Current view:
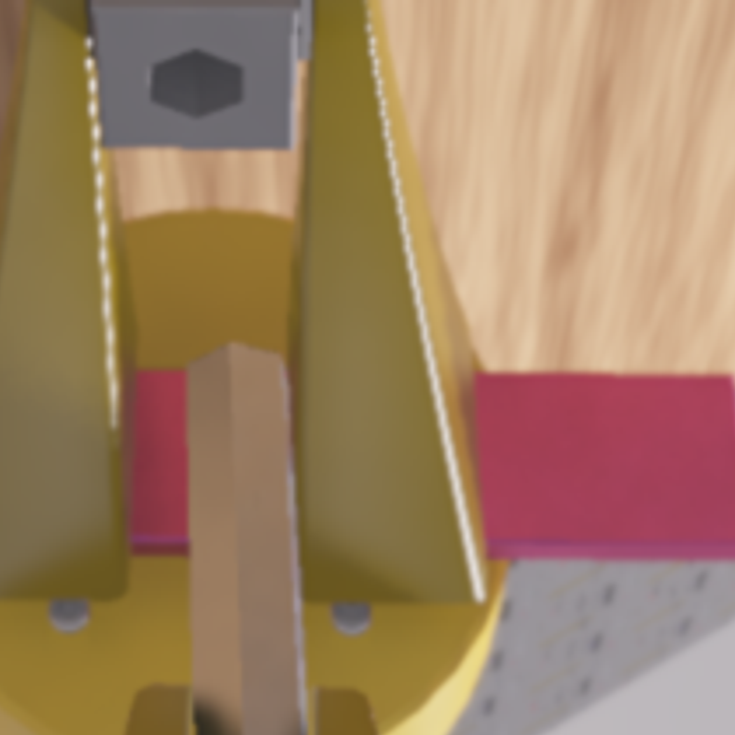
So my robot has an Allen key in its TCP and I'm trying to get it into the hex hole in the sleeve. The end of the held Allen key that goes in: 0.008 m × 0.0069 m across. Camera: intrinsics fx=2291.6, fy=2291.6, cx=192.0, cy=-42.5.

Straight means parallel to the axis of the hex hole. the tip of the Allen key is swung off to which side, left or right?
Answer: left

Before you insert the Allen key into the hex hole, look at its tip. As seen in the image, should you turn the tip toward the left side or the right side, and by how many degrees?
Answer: The right side, 2 degrees

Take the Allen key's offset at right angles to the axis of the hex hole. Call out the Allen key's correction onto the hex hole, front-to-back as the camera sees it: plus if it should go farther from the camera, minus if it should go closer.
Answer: -4.4 mm

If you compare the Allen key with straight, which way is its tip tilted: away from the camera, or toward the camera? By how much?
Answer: Away from the camera, 2 degrees

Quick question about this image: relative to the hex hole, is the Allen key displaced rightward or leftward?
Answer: It's displaced rightward.

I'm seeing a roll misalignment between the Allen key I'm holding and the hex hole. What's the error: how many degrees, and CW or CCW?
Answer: 9° CCW
